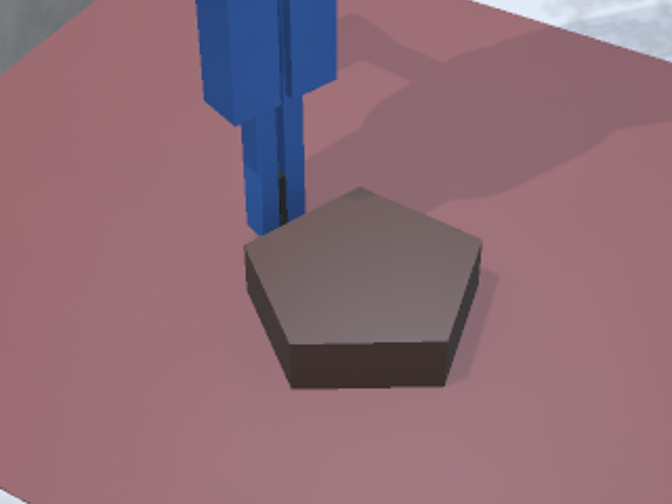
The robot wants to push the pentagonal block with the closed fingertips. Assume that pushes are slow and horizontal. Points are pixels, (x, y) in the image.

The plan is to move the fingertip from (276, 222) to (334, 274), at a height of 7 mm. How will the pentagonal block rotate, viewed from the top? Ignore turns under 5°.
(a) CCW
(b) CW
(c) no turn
c
